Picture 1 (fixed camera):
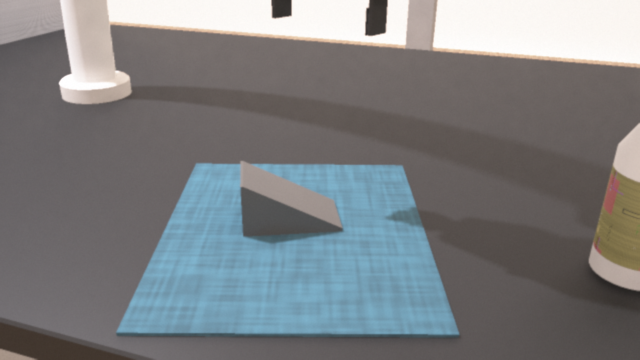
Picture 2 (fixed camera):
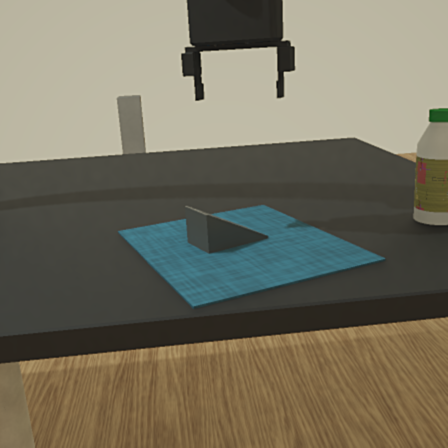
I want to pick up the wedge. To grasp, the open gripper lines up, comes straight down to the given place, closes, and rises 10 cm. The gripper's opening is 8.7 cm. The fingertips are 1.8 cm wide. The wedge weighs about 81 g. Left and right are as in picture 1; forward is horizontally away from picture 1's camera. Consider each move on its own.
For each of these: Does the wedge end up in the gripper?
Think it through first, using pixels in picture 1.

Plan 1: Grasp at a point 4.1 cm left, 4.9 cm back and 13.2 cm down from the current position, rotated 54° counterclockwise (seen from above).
Open fingertips: (207, 224) and (325, 214)
Their height above the table: 2.3 cm
Way in: clear.
Between the pads: nothing. They close 0.6 cm to the side of it.
Answer: No

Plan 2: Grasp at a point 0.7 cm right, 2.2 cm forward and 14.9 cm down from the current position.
Open fingertips: (295, 180) and (369, 213)
Their height above the table: 0.7 cm
Way in: clear.
The fingers overlap it by 0.3 cm from their tips.
They meet a corner or a slope.
That's too steep for friction to hold.
Answer: No
